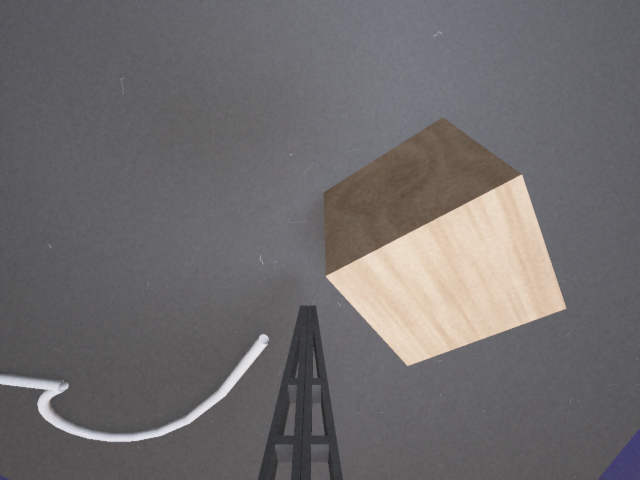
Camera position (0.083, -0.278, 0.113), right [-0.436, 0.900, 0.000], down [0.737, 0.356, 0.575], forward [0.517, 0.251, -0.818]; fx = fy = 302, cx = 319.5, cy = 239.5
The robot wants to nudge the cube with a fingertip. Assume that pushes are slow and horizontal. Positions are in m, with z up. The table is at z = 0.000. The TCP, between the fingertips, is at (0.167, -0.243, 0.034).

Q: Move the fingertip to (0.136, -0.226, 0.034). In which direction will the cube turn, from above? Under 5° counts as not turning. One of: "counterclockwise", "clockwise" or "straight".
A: straight

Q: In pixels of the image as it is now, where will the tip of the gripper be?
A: (388, 275)

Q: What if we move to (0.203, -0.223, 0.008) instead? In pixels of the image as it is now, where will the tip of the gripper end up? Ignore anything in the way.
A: (315, 328)

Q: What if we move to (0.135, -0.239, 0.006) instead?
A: (351, 216)

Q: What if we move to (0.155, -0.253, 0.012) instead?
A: (299, 248)
